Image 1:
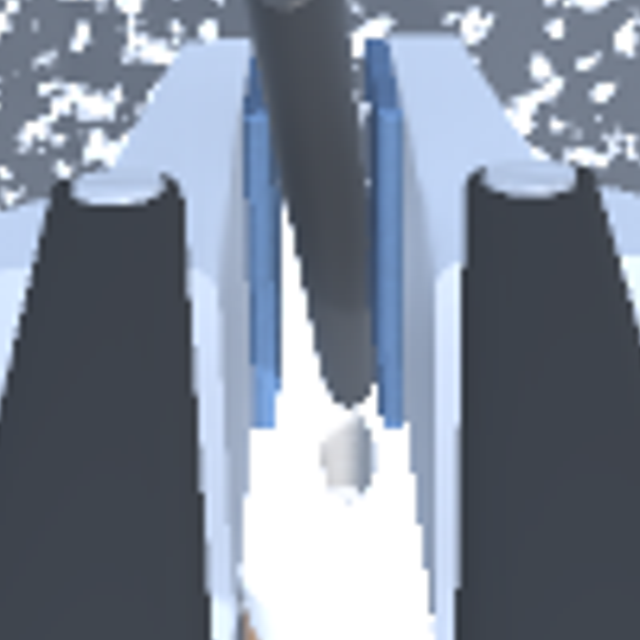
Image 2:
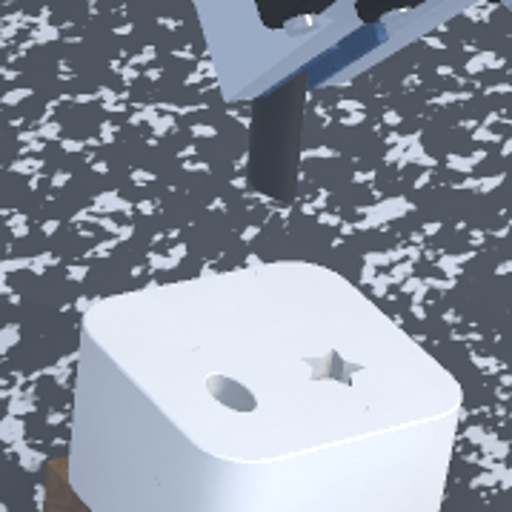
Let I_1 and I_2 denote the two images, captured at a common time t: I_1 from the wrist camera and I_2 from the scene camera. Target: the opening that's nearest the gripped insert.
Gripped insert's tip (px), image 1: [348, 351]
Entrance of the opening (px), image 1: [347, 454]
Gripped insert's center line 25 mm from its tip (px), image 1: [331, 237]
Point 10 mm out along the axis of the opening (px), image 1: [347, 426]
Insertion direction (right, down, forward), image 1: [0.01, 0.45, 0.89]
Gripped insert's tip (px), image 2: [271, 185]
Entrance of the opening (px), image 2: [230, 392]
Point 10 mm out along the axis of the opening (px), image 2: [237, 342]
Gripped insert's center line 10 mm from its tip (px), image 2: [275, 129]
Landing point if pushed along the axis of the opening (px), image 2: [240, 403]
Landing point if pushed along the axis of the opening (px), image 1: [347, 482]
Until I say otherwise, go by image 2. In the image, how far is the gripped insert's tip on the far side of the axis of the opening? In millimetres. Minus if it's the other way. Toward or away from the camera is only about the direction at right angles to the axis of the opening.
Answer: -2.9
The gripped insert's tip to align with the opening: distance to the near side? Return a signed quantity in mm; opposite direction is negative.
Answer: -2.9
